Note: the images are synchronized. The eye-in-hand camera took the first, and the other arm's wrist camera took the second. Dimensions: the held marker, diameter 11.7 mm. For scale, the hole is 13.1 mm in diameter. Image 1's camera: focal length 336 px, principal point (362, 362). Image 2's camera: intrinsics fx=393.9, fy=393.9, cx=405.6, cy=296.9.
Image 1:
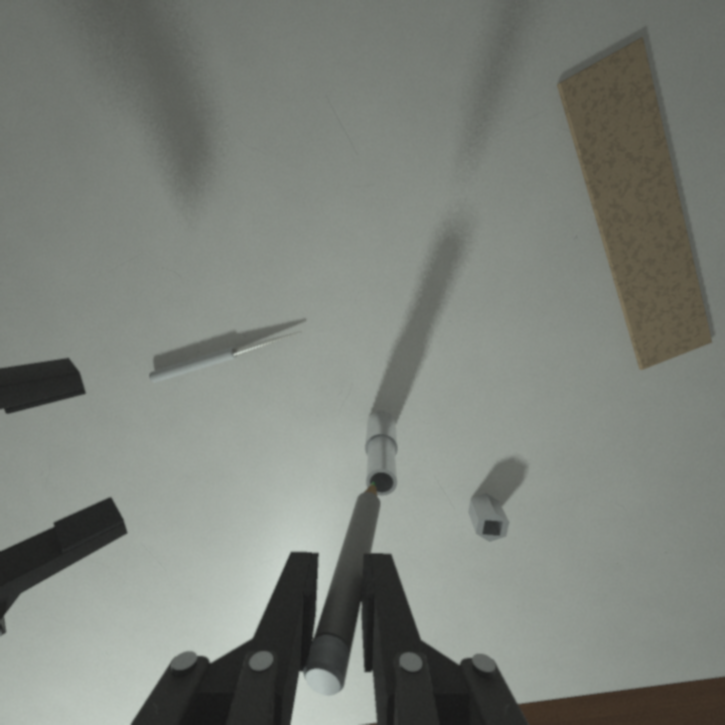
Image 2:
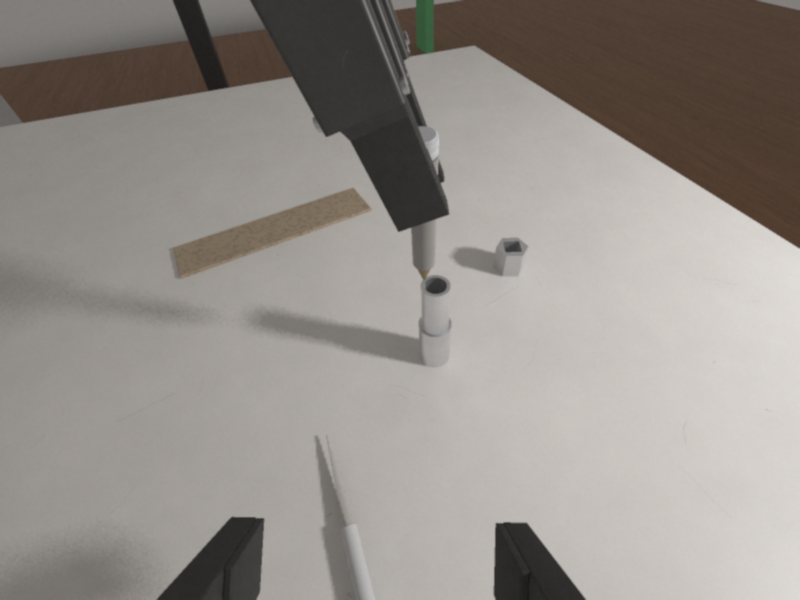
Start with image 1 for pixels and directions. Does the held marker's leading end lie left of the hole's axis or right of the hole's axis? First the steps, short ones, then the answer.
Leading end at (373, 482), hole at (381, 482)
Gap along the axis ≈ 9.8 mm
Pushed straight in, it lands at (373, 471)
Its miss has a component of 7.7 px left
Scale that way ≈ 1.85 px/mm
Offset = 7.7 / 1.85 = 4.2 mm
Final answer: Left

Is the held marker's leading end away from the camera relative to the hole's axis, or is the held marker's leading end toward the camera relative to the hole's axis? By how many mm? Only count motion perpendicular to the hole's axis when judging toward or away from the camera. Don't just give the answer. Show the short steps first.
Image 1: leading end at (373, 482), hole at (381, 482)
Image 2: leading end at (424, 279), hole at (435, 285)
Let g be the gap along the axis, d the offset away from image 1's camera, and s the offset to the right in image 1
s ≈ -4.2 mm
In image 1 it looks 0.3 mm out along the axis: 0.59 g + 0.81 d + 0.01 s = 0.3
In image 2 it looks -6.2 mm across the axis (right is positive): 0.99 d - 0.11 s = -6.2
Solving: g = 9.8 mm, d = -6.7 mm
Final answer: Toward, 6.7 mm

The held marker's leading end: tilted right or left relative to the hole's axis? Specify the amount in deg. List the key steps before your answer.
Leading end at (373, 482)
50 mm back along its center line: (352, 565)
If it were straight, that would be at (370, 567)
The difference has a component of 18.4 px left
At about 2.7 px/mm, that's 18.4 / 2.7 = 6.8 mm
Its tail end leans asin(6.8 / 50) = 8° that way, so its leading end points right
Final answer: Right, 8°

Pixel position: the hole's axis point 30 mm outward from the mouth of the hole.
(381, 523)

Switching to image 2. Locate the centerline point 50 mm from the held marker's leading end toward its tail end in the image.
(423, 211)

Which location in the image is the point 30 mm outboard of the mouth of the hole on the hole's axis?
(436, 245)

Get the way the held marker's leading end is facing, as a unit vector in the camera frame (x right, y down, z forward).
[0.04, 0.56, 0.83]

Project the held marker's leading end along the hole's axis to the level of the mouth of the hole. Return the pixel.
(424, 291)
